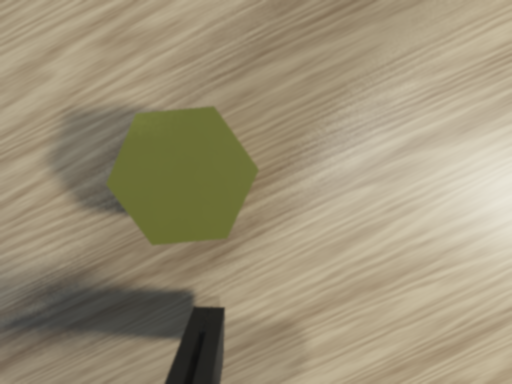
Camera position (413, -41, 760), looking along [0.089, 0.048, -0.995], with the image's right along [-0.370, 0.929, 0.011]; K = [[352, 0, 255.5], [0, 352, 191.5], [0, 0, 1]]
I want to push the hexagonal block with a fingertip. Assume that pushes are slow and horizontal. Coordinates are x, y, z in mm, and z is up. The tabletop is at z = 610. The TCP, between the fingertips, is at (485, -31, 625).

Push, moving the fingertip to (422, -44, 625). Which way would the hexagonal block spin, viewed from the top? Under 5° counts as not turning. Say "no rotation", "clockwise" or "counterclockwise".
counterclockwise

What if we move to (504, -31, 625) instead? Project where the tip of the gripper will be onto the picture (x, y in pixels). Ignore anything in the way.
(193, 373)
